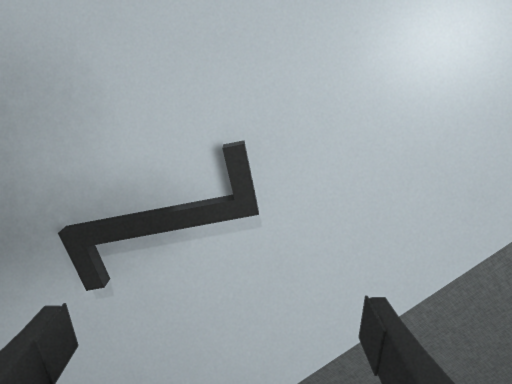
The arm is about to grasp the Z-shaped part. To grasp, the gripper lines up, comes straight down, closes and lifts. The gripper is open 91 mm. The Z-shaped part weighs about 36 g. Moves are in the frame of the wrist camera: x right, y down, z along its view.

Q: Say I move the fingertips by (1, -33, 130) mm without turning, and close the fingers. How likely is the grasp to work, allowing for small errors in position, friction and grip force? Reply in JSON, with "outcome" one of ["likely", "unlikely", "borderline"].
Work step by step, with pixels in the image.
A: Open fingertips: (179, 203) and (301, 201)
Their height above the table: 6 mm
Way in: a finger hits the Z-shaped part at (178, 210).
Answer: {"outcome": "unlikely"}
